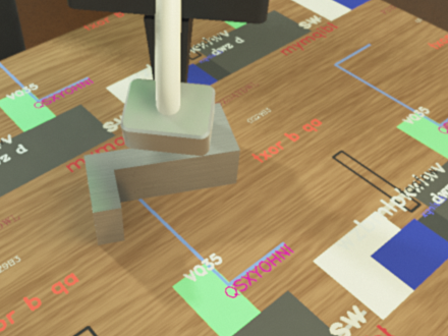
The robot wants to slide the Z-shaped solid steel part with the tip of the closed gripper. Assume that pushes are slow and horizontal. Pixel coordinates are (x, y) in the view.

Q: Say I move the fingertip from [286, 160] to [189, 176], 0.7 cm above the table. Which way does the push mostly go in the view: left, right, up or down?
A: left

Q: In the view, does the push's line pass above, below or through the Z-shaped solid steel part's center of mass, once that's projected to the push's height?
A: Through it

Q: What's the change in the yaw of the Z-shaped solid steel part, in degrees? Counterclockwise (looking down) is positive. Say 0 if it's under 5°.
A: 0
